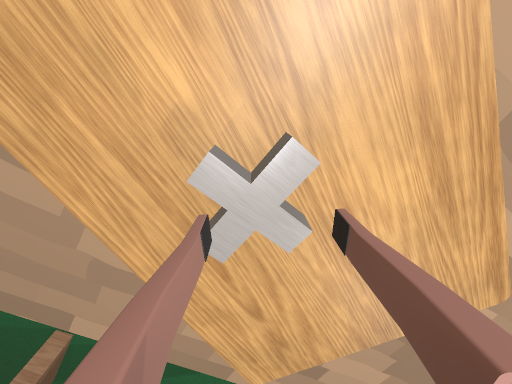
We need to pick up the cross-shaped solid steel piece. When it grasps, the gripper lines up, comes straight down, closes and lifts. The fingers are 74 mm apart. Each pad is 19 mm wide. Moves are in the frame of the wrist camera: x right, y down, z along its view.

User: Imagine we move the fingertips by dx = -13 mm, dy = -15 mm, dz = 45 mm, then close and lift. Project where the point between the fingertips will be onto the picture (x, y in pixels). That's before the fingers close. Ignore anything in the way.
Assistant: (252, 198)

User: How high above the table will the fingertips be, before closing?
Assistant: 8 mm

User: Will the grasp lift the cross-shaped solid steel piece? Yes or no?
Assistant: Yes

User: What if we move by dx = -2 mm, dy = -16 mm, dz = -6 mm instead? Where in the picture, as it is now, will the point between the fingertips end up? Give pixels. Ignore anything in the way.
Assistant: (270, 199)

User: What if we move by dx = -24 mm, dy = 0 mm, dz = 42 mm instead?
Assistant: (237, 216)

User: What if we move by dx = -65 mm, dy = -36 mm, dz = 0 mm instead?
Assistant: (163, 165)

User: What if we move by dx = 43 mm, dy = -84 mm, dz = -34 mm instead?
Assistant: (377, 44)

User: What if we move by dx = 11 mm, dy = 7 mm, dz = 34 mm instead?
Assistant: (283, 226)

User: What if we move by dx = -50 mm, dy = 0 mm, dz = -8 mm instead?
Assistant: (183, 227)

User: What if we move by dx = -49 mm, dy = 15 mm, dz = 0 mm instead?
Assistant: (190, 250)

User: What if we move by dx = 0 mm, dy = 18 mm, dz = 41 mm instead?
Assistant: (268, 239)
